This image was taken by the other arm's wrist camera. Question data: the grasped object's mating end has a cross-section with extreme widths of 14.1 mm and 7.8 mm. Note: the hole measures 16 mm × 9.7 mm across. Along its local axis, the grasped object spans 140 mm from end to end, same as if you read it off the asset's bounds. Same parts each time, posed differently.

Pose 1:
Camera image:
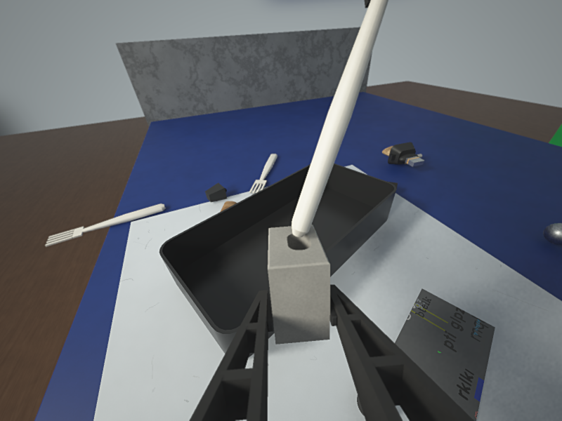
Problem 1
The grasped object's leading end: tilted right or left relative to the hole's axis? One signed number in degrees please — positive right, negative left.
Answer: -20
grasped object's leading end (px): [297, 232]
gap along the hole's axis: 0.0010 m

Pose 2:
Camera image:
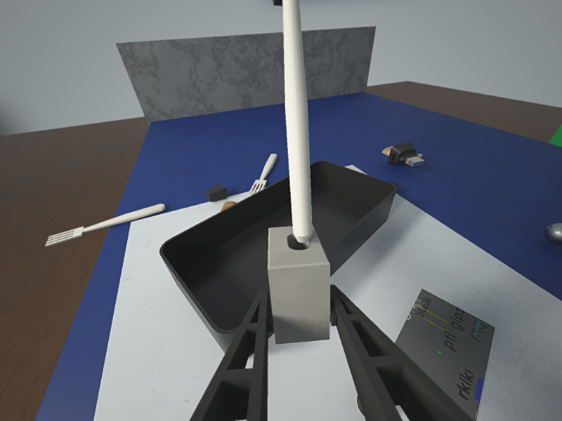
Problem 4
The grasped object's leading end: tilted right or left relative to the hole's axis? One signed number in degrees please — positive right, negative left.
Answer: 0
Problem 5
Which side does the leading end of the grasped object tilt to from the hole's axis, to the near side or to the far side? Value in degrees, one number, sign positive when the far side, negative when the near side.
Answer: -3
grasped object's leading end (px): [302, 238]
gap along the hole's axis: 0.0004 m

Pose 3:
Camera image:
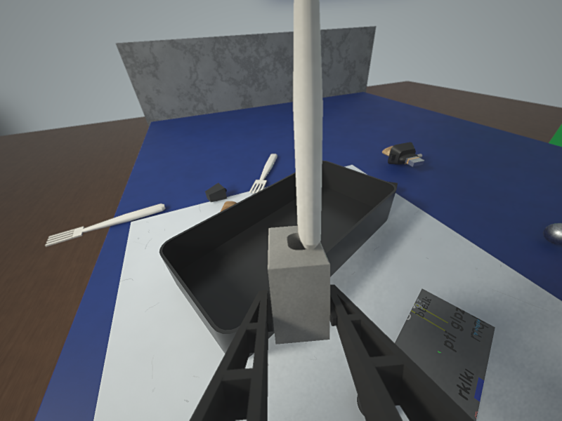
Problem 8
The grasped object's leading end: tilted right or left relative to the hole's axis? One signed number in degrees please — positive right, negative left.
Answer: -1
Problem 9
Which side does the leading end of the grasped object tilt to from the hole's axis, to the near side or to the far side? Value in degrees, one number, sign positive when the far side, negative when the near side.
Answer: 7
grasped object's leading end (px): [309, 243]
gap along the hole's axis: 0.0006 m

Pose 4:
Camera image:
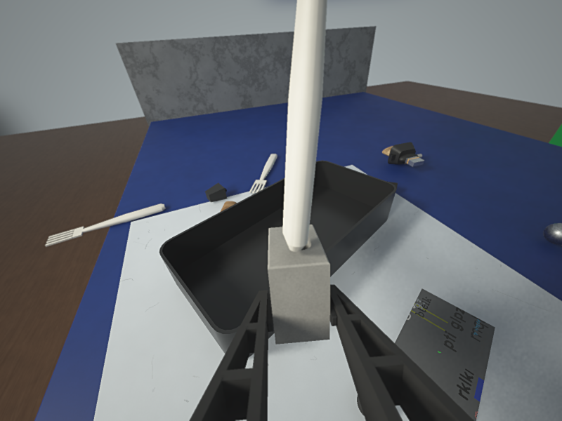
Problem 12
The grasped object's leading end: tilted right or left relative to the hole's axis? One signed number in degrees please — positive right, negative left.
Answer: -6
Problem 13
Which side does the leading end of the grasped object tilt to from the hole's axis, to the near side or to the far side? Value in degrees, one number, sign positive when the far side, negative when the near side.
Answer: 5
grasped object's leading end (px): [294, 245]
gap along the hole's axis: 0.0028 m

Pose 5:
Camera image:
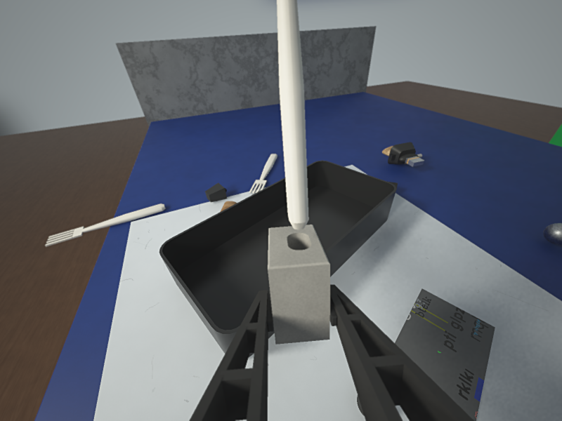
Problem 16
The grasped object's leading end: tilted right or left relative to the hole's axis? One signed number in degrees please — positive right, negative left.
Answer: 0
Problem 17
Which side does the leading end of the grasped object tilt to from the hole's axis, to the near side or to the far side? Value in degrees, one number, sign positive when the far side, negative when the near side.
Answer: 0
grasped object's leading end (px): [298, 225]
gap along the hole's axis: 0.0069 m

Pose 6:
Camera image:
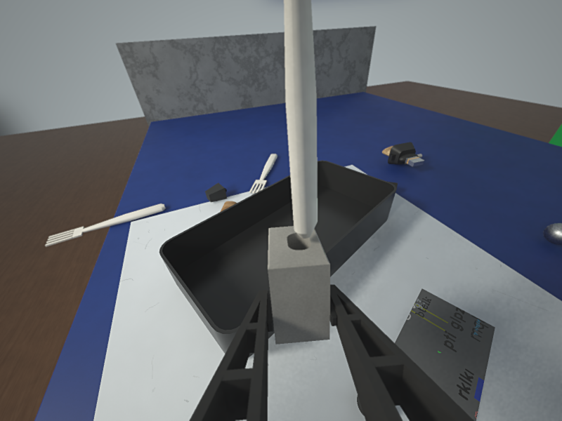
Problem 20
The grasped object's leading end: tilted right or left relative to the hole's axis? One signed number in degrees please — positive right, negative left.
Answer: 0
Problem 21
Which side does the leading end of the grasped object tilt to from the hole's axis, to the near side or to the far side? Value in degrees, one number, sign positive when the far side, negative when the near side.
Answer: 8
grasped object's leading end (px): [306, 232]
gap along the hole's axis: 0.0035 m

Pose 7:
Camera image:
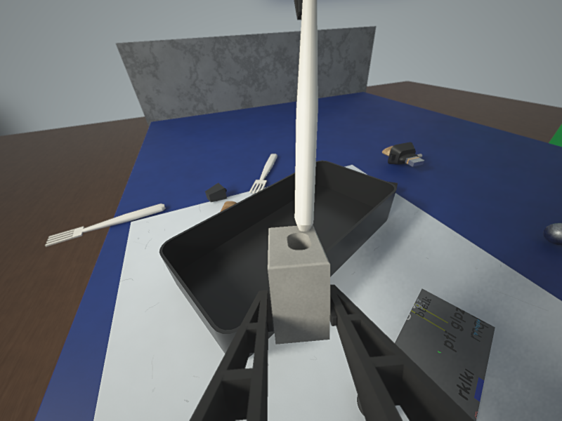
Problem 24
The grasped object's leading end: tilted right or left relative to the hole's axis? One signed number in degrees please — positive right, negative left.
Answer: -4
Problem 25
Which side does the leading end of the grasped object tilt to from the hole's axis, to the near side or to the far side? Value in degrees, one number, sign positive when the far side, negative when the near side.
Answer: -4
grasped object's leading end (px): [303, 228]
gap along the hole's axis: 0.0005 m

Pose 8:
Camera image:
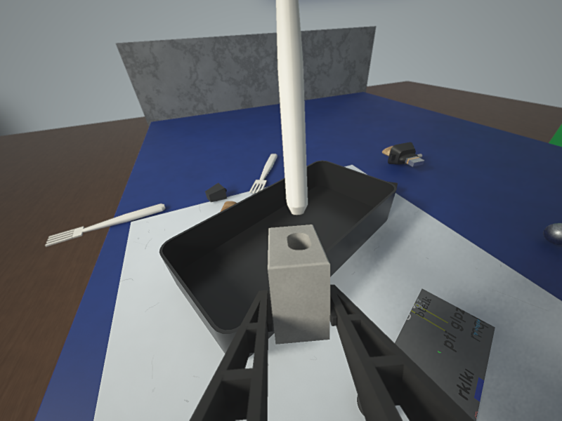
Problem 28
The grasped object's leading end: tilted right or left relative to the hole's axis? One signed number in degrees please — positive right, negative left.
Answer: 0
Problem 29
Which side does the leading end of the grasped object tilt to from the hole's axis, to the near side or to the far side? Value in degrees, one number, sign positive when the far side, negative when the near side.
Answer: 0
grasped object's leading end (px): [297, 211]
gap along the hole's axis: 0.0135 m
